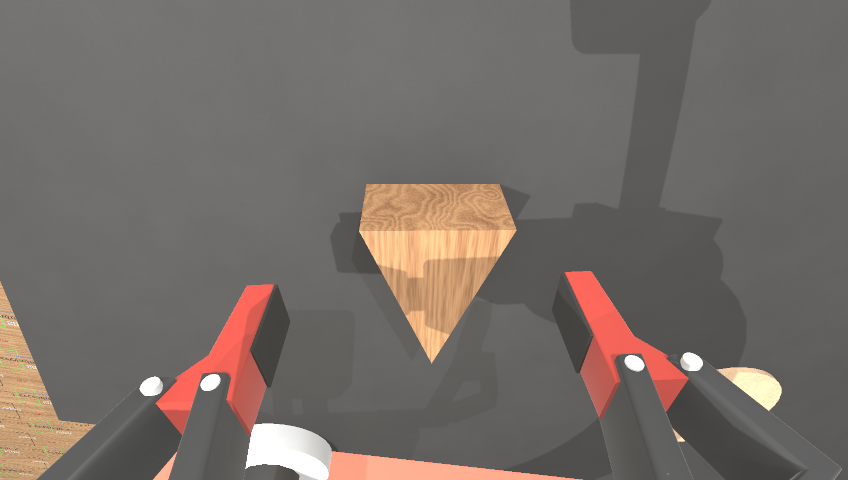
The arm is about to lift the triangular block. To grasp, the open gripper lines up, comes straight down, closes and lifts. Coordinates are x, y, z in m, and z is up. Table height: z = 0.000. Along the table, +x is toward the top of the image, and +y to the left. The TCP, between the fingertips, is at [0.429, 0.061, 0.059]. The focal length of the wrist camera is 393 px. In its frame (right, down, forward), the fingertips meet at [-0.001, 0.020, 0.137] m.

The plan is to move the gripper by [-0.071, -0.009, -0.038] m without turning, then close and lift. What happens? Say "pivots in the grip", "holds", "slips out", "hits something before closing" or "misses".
holds
